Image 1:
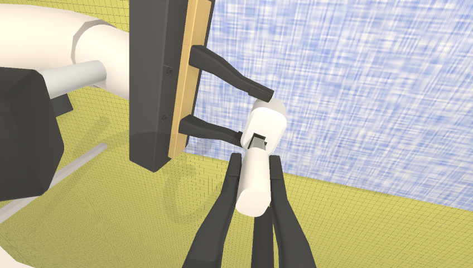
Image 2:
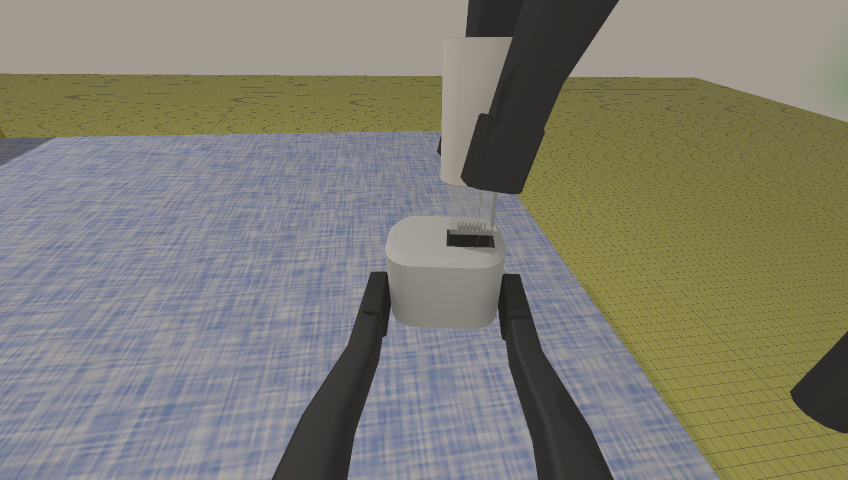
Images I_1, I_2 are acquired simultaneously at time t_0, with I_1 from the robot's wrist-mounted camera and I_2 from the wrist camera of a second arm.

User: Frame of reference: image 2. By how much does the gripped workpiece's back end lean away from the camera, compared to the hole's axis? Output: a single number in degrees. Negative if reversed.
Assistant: 5.2
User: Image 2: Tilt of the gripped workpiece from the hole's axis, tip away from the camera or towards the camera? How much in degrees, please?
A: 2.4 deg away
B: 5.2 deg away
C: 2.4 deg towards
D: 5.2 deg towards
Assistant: D
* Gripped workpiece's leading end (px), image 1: (256, 145)
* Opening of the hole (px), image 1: (256, 143)
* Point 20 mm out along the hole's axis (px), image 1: (252, 160)
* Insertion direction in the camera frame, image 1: [0.20, -0.45, 0.87]
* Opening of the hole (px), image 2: (470, 238)
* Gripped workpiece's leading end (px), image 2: (470, 229)
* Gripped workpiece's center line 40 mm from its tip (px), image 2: (482, 69)
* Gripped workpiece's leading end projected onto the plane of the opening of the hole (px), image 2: (469, 238)
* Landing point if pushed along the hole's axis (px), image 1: (256, 143)
